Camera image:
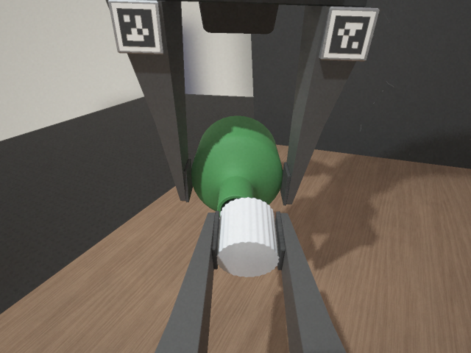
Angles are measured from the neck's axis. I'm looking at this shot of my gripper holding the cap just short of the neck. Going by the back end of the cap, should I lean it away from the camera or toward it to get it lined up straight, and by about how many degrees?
Toward the camera, 11°
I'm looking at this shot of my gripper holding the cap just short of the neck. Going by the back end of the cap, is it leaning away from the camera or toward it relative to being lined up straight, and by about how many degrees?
Away from the camera, 11°
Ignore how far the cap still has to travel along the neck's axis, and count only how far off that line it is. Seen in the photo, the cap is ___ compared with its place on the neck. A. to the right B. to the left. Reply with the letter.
A
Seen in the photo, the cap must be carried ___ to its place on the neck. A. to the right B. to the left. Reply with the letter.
B
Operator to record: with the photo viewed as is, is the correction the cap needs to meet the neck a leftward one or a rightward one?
Leftward
